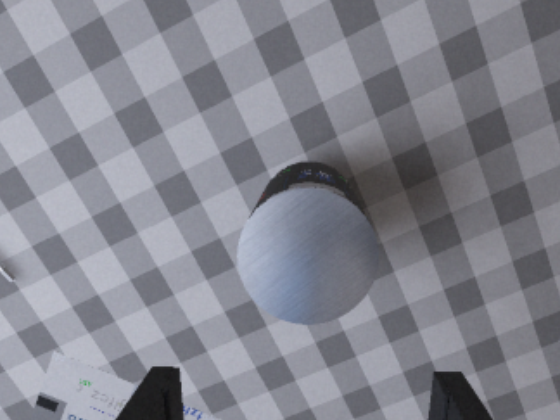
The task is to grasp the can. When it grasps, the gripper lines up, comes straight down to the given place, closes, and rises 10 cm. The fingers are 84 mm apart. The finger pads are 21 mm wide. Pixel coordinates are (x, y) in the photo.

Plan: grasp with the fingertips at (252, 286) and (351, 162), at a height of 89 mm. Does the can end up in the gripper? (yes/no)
yes
